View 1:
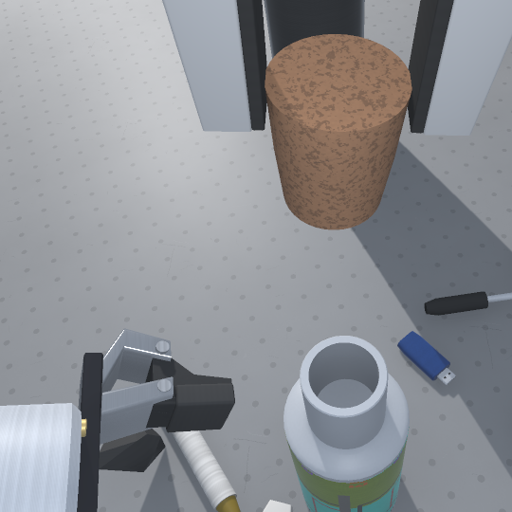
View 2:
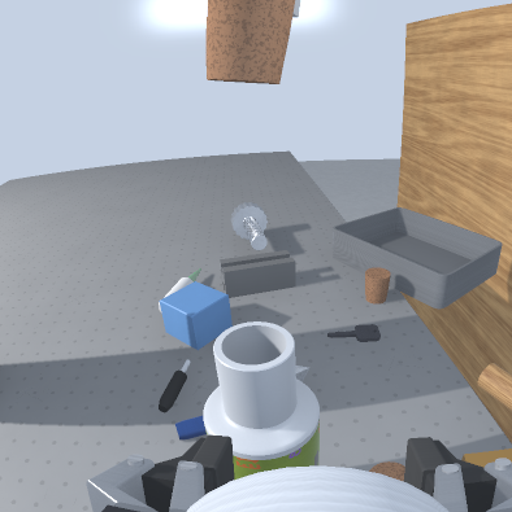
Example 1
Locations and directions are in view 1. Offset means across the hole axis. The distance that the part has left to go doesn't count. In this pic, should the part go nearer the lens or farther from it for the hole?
Farther
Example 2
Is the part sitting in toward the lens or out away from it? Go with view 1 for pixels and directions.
in
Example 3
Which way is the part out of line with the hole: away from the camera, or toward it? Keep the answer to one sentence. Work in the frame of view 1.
It is out of line toward the camera.
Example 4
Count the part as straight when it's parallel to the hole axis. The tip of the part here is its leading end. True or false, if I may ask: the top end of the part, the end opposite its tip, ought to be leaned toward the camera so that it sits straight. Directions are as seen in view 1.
False
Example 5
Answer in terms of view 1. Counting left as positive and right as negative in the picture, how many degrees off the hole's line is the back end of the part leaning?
-4°
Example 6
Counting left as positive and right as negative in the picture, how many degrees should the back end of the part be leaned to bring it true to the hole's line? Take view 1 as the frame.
4°
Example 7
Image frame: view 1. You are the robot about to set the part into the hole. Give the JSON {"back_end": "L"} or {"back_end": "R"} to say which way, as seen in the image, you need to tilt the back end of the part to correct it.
{"back_end": "L"}
